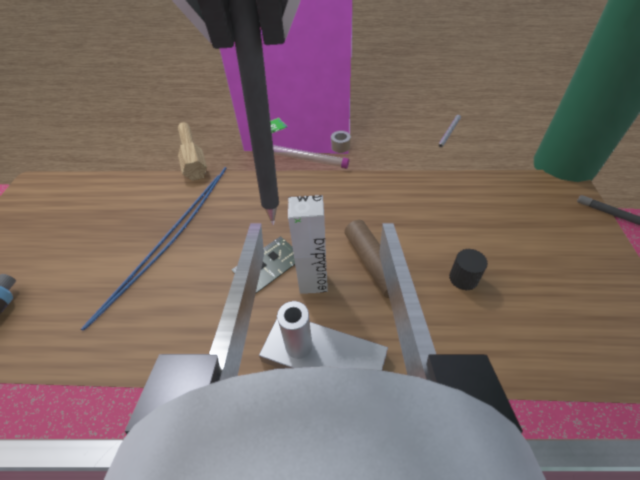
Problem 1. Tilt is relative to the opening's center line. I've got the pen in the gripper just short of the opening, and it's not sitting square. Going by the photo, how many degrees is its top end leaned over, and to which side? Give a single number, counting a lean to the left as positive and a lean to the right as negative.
-2°
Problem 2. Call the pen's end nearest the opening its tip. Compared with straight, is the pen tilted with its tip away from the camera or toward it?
It's tilted with its tip away from the camera.
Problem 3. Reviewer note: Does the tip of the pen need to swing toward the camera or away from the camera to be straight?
The tip needs to swing 2° toward the camera.
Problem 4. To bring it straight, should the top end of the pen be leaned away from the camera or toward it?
Lean it 2 degrees away from the camera.
